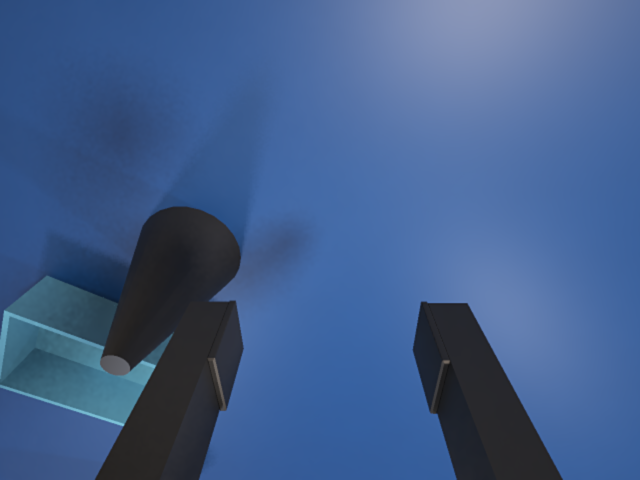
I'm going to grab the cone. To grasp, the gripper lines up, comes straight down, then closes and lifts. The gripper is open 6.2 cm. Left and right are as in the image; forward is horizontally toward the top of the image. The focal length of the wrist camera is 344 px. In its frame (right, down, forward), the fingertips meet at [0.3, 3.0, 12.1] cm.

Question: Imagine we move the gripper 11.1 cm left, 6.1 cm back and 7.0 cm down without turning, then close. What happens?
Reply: It's held firmly, and lifts cleanly.

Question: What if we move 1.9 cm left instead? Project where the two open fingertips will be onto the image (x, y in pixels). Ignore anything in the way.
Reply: [188, 324] and [362, 325]

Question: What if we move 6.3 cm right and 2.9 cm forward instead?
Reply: [432, 256] and [637, 257]

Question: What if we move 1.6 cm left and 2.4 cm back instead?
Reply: [207, 370] and [366, 372]

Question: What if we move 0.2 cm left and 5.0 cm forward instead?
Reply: [211, 191] and [432, 191]
